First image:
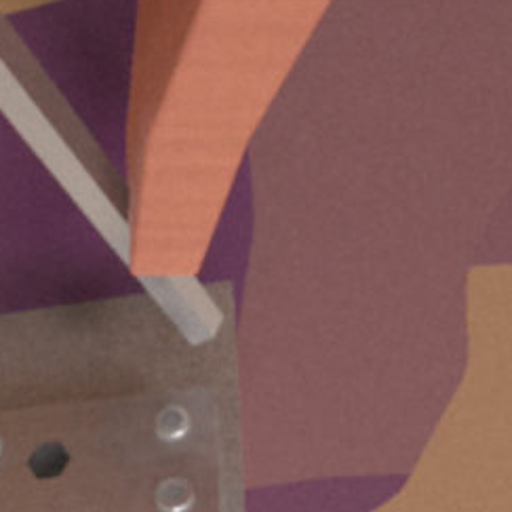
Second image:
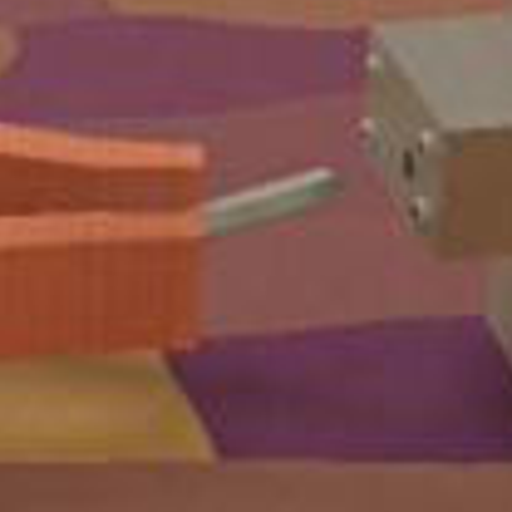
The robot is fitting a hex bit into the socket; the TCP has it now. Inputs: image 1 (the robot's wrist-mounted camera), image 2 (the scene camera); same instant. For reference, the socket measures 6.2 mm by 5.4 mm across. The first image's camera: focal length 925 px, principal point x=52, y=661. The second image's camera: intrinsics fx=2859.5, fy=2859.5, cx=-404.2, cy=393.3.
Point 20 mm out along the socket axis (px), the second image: x=275, y=178
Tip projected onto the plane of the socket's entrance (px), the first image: x=206, y=350
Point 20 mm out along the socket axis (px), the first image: x=7, y=373
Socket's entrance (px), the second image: x=409, y=165
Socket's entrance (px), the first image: x=48, y=460

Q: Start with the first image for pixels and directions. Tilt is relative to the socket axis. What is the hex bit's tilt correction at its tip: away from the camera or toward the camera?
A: The tip needs 5° away from the camera.

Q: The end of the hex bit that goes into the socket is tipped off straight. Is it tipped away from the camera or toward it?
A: toward
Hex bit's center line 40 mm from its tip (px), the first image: x=24, y=94
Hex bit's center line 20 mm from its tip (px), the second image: x=222, y=218

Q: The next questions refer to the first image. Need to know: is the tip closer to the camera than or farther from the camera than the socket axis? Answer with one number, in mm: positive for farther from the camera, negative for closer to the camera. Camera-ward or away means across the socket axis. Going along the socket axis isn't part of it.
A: +8.7

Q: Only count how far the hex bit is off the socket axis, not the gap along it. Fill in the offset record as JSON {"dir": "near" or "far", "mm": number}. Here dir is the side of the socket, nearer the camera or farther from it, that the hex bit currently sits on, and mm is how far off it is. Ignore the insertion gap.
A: {"dir": "far", "mm": 8.7}

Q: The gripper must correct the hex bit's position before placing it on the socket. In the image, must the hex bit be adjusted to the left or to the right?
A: To the left

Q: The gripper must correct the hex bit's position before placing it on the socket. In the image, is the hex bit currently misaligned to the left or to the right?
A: To the right

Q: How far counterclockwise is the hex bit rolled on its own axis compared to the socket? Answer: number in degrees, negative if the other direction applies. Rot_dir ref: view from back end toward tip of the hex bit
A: +1
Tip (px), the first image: x=203, y=326
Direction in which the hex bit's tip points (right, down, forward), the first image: [0.55, 0.27, 0.79]
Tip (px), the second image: x=329, y=186
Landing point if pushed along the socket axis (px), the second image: x=361, y=183

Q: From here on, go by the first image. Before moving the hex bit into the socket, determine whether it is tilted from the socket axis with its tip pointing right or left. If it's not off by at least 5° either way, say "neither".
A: Right

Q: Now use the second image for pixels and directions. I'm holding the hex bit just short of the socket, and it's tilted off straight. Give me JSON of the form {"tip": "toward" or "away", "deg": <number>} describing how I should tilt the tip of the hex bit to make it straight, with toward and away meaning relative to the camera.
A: {"tip": "toward", "deg": 18}
